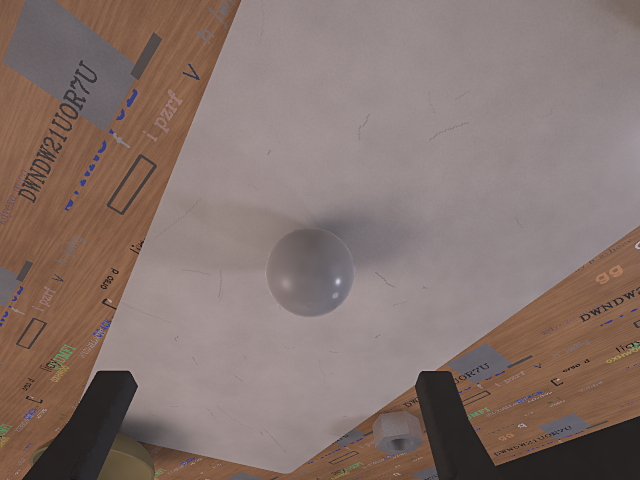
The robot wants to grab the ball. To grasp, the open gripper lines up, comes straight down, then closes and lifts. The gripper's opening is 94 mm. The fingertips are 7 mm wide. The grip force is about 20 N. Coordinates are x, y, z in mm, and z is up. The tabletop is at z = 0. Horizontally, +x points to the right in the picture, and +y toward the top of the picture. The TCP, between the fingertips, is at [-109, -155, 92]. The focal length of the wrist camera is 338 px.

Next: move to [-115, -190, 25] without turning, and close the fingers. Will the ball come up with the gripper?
No

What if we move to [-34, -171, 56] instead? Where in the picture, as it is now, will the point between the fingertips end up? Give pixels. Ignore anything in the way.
[451, 321]

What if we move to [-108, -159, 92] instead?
[280, 384]

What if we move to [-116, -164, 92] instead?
[257, 393]

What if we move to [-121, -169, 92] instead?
[245, 402]
